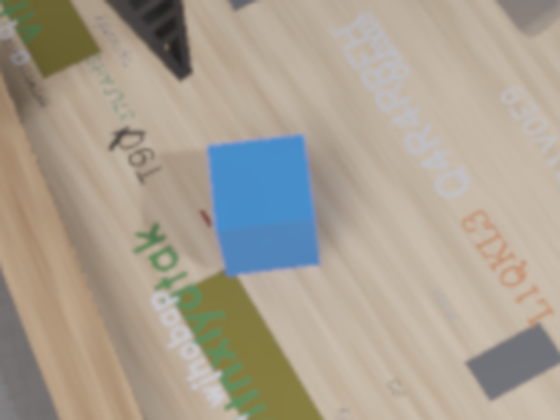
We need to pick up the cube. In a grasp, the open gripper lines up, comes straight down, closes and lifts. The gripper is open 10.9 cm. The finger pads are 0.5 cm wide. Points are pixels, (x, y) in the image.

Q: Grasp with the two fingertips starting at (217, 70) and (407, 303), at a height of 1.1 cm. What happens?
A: It slips out as the fingers close.
